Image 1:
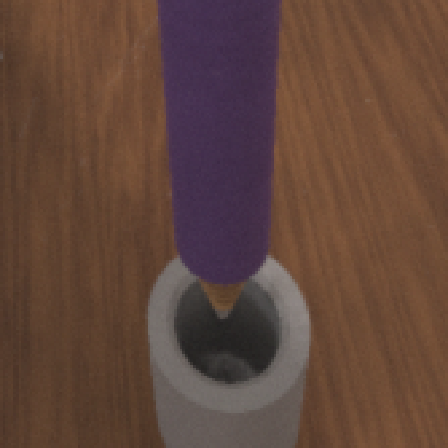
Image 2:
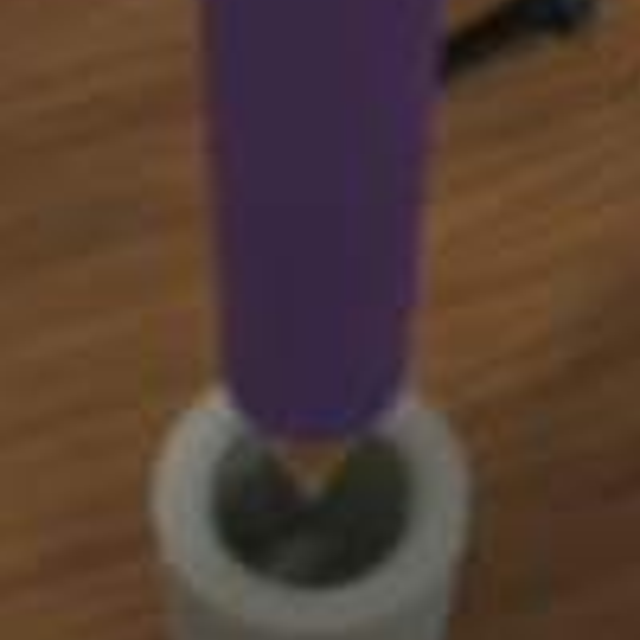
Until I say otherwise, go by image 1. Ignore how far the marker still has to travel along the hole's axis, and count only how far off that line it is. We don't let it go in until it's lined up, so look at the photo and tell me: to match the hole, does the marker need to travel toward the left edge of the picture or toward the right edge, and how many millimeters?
Toward the right edge, 0.9 mm

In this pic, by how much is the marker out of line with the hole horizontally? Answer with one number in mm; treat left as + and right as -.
+0.9 mm
